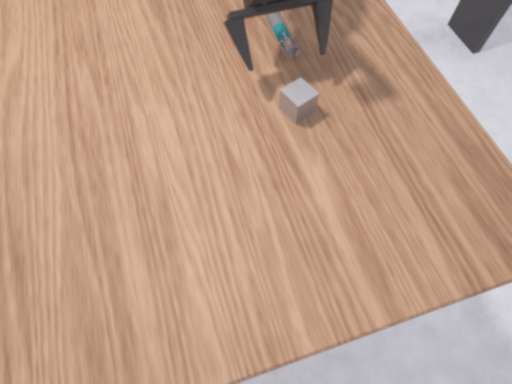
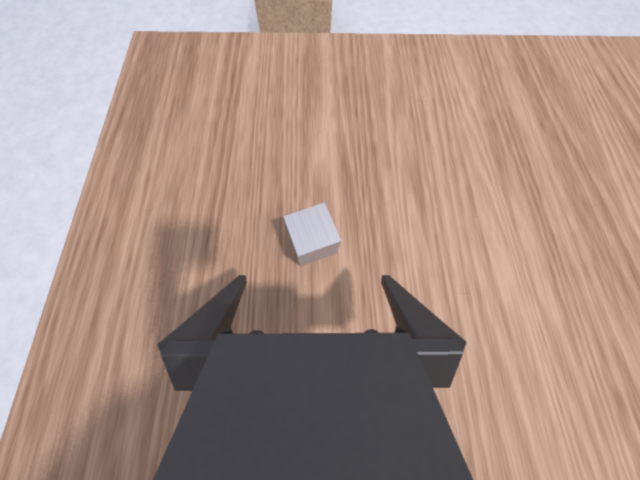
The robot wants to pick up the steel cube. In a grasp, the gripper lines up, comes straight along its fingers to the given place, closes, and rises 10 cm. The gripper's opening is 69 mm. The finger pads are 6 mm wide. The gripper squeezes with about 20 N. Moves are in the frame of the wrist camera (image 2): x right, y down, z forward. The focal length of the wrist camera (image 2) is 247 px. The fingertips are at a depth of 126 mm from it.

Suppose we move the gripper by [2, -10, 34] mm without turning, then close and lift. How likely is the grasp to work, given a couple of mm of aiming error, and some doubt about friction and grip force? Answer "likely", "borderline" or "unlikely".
borderline

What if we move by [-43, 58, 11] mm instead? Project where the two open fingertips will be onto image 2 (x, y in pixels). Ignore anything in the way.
[174, 380] and [299, 379]

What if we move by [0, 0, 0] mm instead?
[246, 279] and [381, 278]

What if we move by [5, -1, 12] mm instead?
[262, 274] and [385, 273]

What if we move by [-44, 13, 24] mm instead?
[186, 294] and [300, 294]

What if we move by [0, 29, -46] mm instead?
[203, 392] and [416, 389]

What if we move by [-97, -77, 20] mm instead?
[93, 143] and [211, 144]
